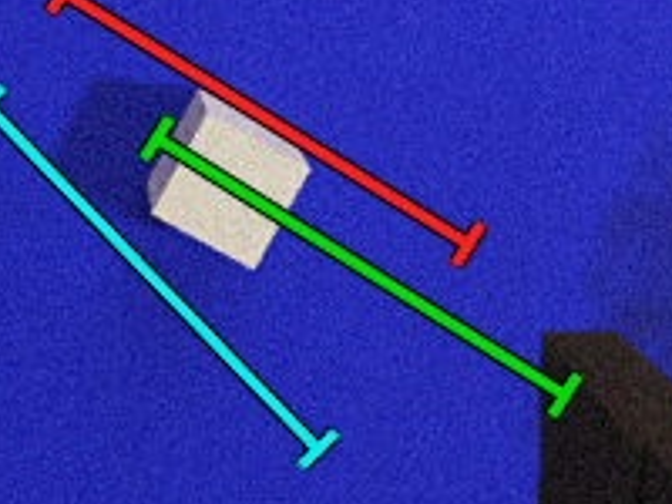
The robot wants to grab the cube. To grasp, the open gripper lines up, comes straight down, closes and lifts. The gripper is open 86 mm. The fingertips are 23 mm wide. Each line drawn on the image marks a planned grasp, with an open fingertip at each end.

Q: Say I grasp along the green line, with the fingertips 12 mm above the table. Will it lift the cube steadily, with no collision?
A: Yes
